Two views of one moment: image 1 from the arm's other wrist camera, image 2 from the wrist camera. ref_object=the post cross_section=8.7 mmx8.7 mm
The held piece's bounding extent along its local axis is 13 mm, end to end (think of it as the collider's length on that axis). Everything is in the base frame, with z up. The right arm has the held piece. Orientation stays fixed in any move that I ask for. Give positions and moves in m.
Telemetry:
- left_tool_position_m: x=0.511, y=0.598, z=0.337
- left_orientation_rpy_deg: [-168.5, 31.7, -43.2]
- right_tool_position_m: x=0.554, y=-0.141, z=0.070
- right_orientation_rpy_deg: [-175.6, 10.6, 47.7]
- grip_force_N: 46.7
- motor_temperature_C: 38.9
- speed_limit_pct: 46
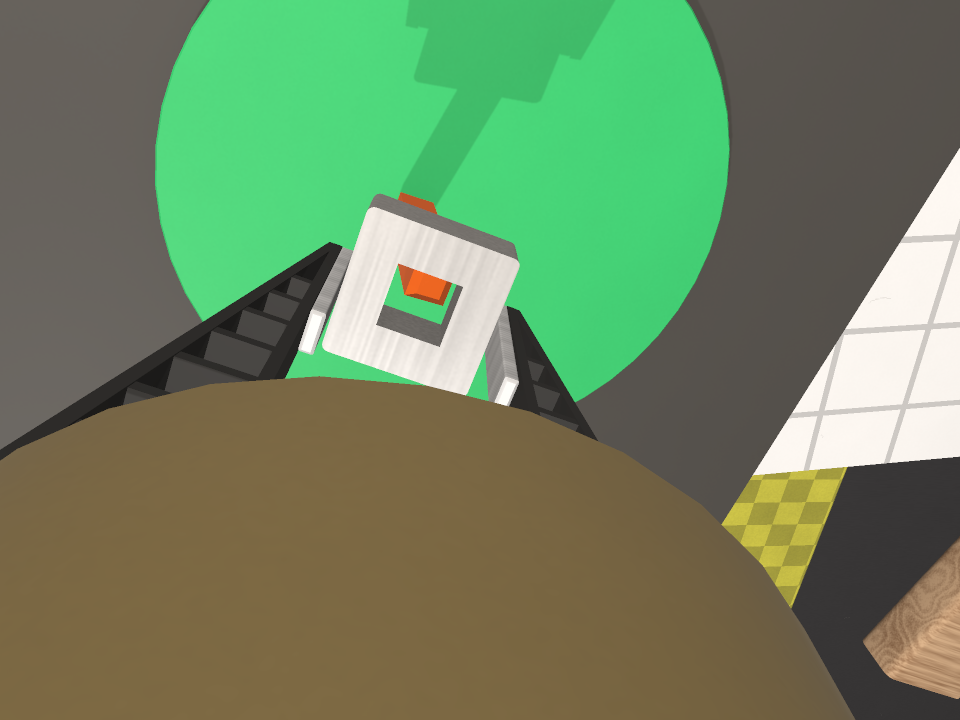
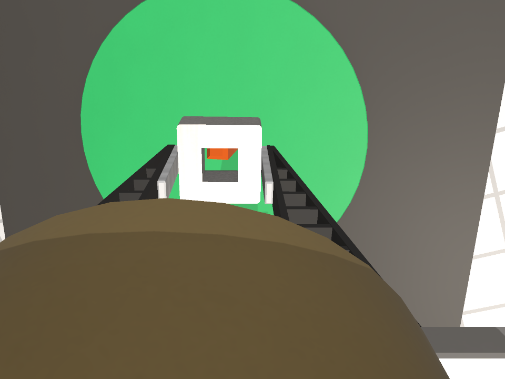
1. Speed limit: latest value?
46%
